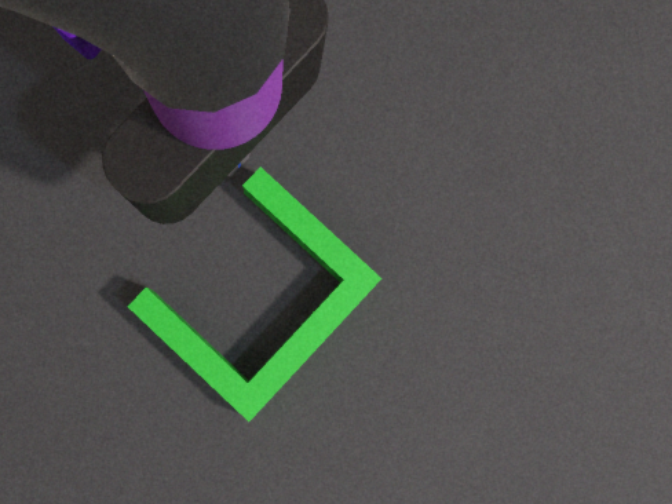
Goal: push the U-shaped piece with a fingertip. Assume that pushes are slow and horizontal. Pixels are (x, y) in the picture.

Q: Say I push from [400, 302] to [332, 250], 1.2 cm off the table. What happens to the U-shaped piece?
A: It slides, and turns counterclockwise by about 20° (seen from above).
